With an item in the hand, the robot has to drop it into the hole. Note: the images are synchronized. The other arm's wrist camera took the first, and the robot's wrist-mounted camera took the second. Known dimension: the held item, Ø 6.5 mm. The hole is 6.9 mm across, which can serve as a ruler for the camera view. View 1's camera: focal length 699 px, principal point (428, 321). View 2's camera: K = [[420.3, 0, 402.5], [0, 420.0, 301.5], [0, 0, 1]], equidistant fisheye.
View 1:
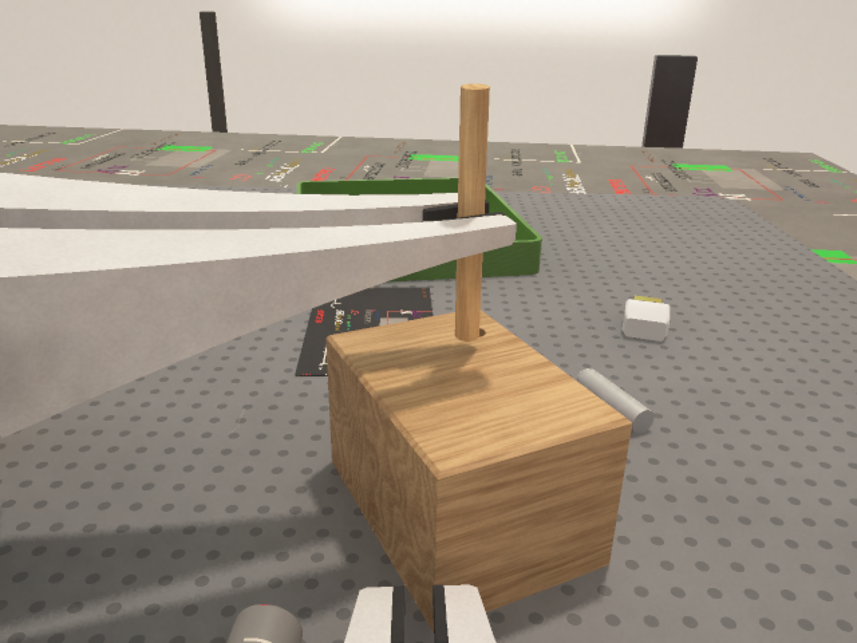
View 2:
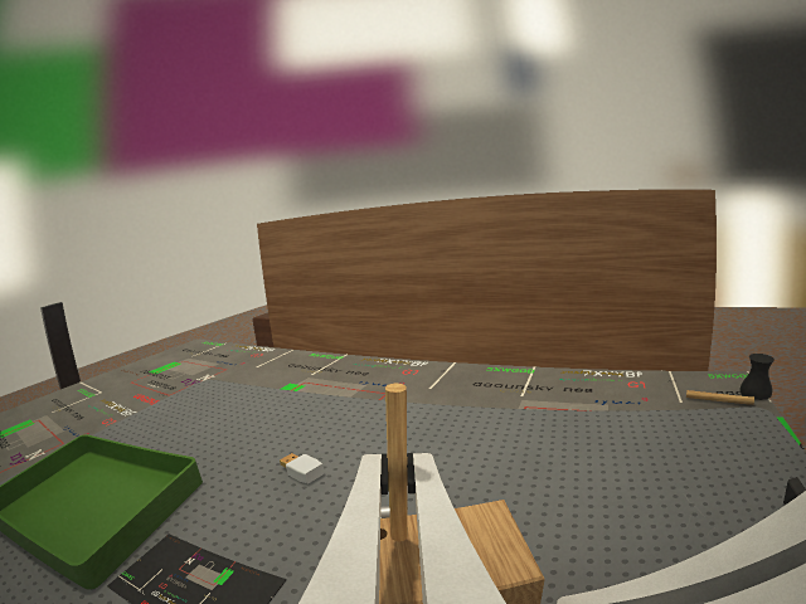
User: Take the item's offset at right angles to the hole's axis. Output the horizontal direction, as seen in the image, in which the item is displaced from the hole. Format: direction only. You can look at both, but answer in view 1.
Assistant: left

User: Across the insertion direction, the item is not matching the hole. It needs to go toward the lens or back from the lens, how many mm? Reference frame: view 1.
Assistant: Back from the lens, 10.1 mm.

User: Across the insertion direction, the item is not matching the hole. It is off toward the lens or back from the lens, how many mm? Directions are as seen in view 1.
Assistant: Toward the lens, 10.1 mm.

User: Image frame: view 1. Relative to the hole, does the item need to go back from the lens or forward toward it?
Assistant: Back from the lens, 10.1 mm.

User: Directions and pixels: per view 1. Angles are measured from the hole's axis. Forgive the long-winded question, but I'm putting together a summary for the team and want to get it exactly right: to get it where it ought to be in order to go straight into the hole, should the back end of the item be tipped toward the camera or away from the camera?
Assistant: Away
